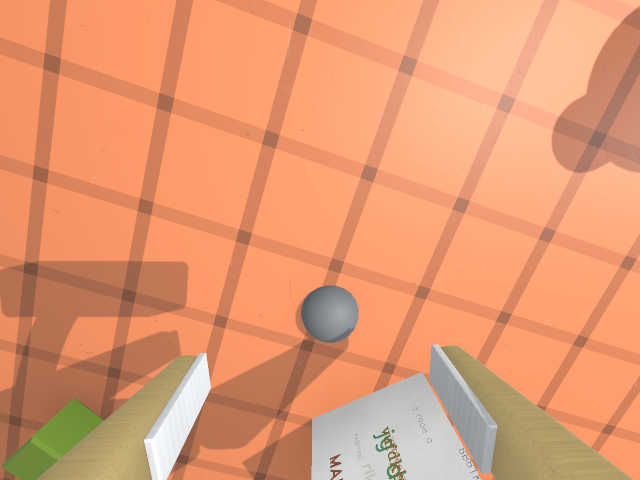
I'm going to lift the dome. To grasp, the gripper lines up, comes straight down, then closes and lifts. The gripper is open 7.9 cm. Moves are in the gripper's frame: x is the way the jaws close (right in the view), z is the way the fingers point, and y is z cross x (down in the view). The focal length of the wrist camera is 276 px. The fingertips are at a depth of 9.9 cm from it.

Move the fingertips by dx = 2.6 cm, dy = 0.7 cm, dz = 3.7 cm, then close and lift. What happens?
It slips out as the fingers close.
